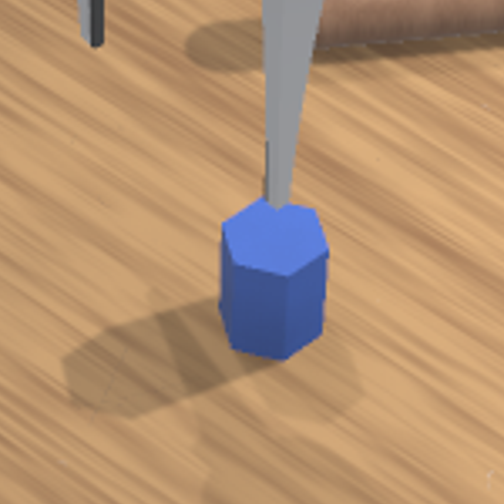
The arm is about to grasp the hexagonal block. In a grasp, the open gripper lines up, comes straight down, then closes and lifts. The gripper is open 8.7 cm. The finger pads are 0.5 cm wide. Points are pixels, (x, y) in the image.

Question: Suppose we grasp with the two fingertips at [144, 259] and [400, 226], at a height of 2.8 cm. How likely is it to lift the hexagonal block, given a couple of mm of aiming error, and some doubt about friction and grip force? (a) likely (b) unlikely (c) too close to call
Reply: c
